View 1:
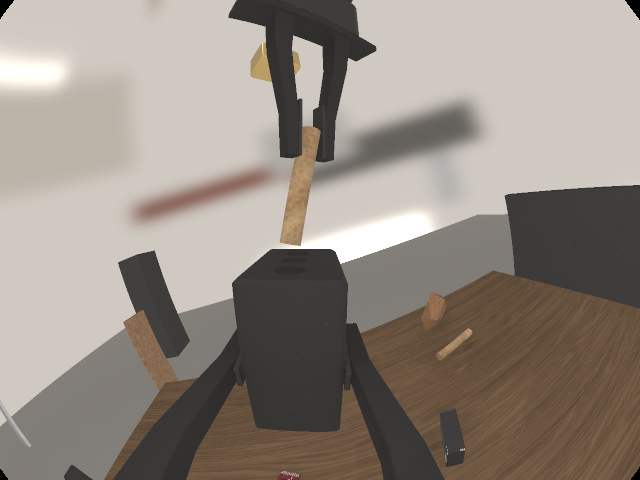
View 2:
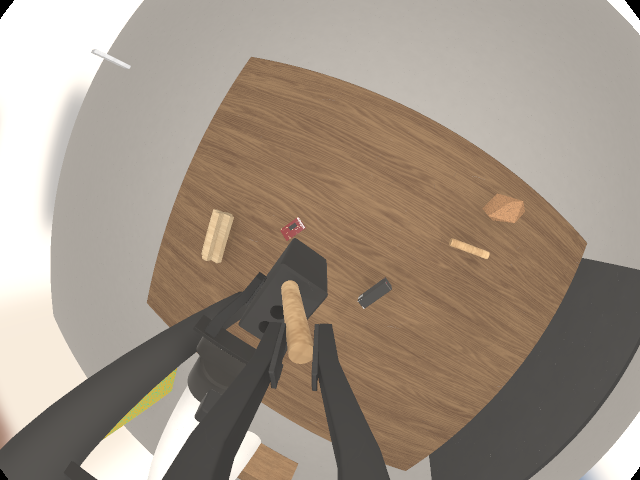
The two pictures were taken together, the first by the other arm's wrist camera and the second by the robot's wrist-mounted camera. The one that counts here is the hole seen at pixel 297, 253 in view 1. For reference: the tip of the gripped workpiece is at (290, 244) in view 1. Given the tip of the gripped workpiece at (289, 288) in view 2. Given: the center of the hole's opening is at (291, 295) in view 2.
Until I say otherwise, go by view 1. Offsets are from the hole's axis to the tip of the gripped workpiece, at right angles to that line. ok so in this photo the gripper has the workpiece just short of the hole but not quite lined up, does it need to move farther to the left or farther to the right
farther to the right

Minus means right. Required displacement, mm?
-4 mm

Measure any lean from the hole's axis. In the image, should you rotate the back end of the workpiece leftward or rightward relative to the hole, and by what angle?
Leftward, 10°

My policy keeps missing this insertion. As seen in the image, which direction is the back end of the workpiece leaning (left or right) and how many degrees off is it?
Right, 10 degrees

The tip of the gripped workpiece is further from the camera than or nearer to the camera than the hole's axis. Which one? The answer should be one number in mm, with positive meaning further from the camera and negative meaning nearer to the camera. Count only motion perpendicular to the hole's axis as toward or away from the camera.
7

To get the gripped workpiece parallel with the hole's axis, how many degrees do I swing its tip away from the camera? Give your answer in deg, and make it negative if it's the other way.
6

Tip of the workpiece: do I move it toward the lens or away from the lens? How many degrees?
Away from the lens, 6°
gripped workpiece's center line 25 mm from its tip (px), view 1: (297, 200)
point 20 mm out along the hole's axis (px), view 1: (297, 216)
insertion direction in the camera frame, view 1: [0.00, 0.99, 0.14]
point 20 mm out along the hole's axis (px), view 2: (287, 309)
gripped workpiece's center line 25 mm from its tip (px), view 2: (293, 306)
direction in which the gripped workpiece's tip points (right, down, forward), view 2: [-0.18, -0.26, 0.95]
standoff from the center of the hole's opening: 4 mm
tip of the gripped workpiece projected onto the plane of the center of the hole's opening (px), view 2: (290, 285)
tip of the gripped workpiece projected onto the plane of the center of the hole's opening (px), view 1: (290, 251)
